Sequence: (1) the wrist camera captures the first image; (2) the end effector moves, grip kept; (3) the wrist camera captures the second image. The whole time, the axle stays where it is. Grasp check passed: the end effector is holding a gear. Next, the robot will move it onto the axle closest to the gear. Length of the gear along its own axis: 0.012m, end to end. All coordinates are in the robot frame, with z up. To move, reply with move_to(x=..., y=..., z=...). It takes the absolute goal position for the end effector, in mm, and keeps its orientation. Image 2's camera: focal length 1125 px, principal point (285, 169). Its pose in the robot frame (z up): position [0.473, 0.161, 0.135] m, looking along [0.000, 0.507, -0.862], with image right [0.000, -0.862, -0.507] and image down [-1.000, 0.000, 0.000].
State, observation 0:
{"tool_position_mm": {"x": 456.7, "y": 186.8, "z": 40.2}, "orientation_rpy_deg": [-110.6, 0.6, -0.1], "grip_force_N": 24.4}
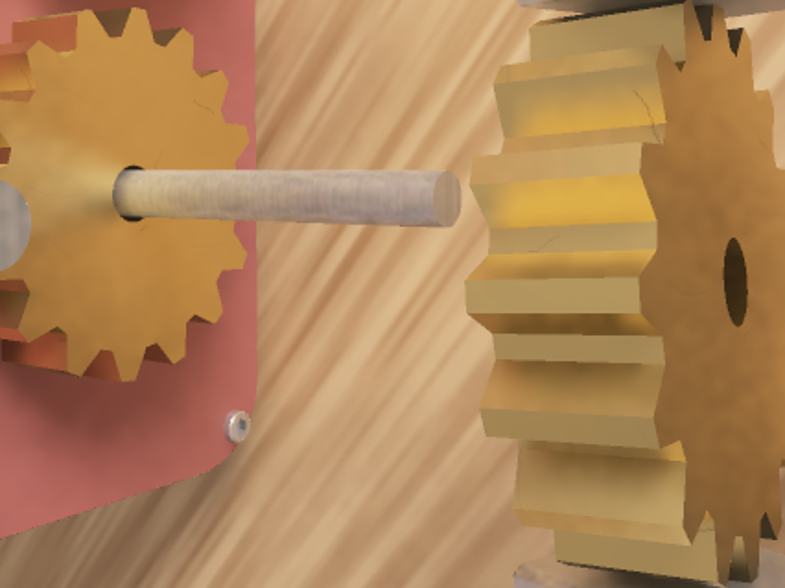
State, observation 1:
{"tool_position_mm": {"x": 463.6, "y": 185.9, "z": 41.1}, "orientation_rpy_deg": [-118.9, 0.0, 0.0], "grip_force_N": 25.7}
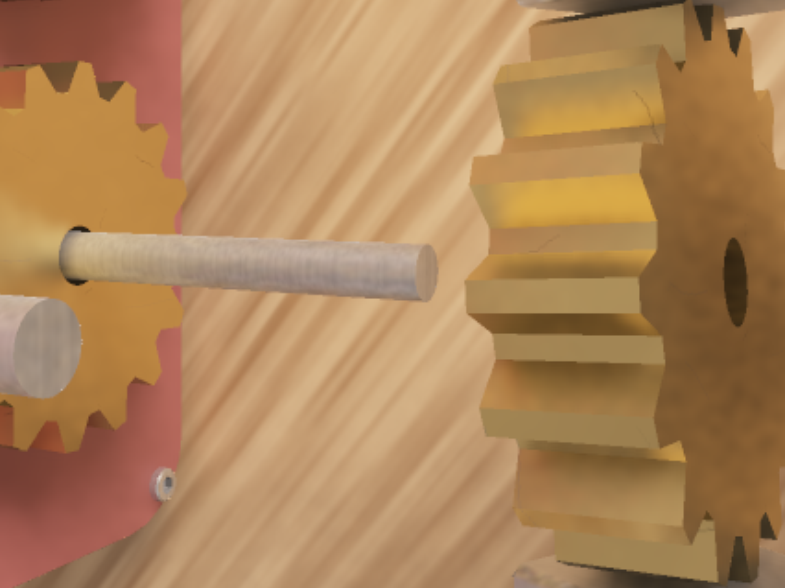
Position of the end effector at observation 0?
{"x": 456.7, "y": 186.8, "z": 40.2}
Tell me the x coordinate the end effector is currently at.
463.6 mm
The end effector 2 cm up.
move_to(x=463.6, y=185.9, z=61.1)
